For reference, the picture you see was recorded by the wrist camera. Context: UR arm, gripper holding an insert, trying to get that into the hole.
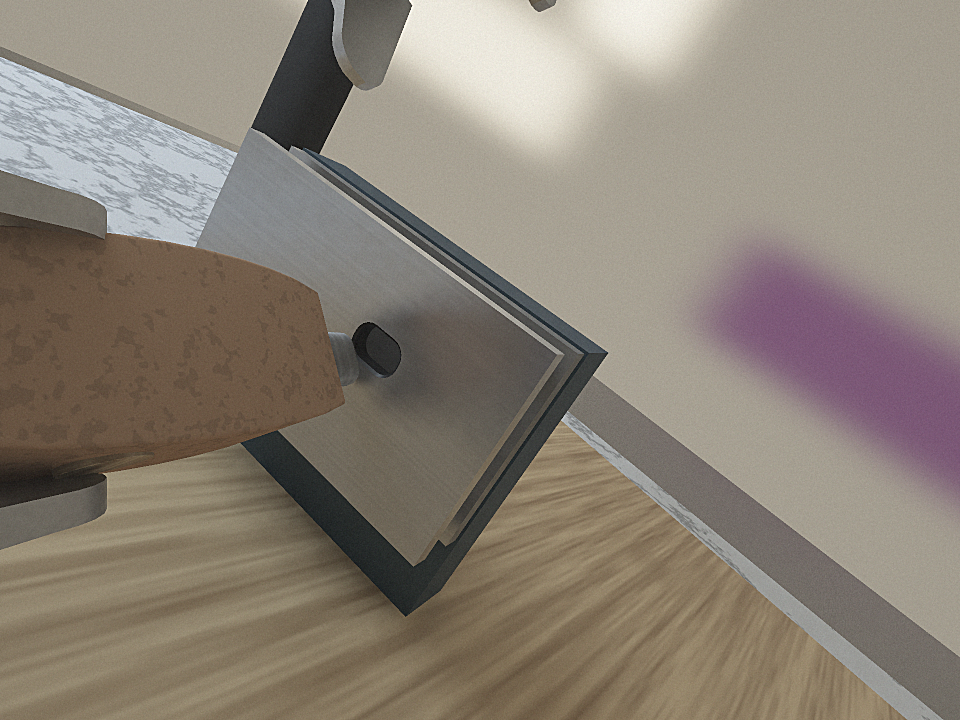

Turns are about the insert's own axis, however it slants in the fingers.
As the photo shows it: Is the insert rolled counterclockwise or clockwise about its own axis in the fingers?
counterclockwise
